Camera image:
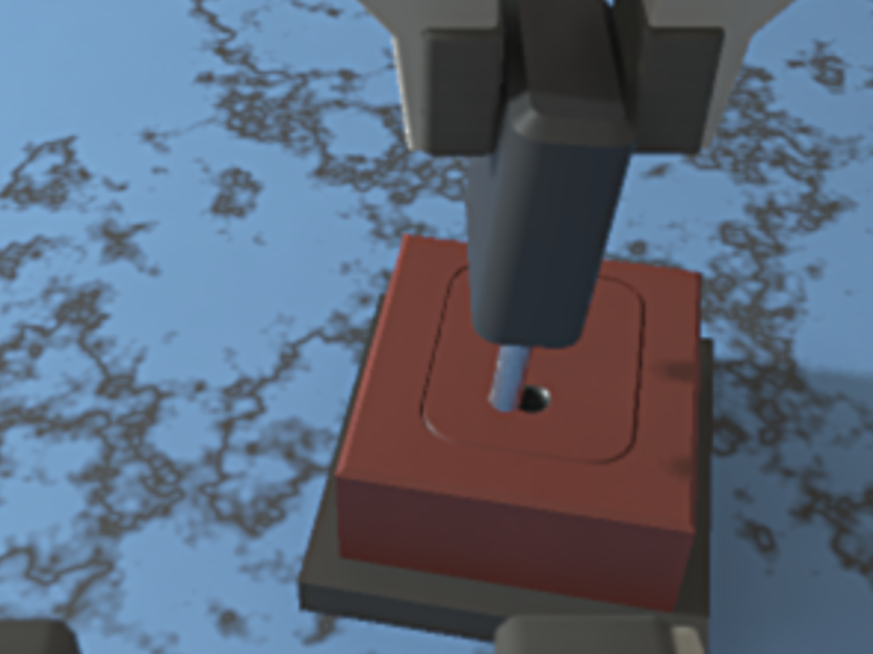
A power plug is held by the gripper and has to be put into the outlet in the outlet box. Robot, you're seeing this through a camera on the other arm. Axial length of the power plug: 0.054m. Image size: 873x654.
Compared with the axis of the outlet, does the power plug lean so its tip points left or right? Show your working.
Tip at (500, 353)
50 mm back along its center line: (560, 75)
If it were straight, that would be at (525, 70)
The difference has a component of 35.2 px right
At about 8.29 px/mm, that's 35.2 / 8.29 = 4.2 mm
Its top leans asin(4.2 / 50) = 5° that way, so its tip points left
Answer: Left

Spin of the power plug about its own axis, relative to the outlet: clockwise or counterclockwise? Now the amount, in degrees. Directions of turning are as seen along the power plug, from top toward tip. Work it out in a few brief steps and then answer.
Across its tip, its midline runs from (486, 352) to (514, 354)
Matched to the outlet, that would run from (486, 350) to (514, 356)
So it's rolled about 11° counterclockwise
Answer: Counterclockwise, 11°

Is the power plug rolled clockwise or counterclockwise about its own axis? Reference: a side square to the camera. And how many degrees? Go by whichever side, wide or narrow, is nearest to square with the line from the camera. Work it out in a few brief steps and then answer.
Across its tip, its midline runs from (486, 352) to (514, 354)
Square to the camera, that would run from (486, 350) to (514, 356)
So it's rolled about 12° counterclockwise
Answer: Counterclockwise, 12°

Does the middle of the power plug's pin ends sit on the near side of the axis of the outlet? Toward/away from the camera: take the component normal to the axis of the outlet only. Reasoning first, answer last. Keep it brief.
Tip at (500, 353), outlet at (537, 355)
Gap along the axis ≈ 11.6 mm
Pushed straight in, it lands at (496, 404)
Its miss has a component of 53.7 px to the near side
Scale that way ≈ 4.68 px/mm
Offset = 53.7 / 4.68 = 11.5 mm
Answer: Yes
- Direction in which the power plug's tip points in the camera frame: [-0.08, 0.71, 0.70]
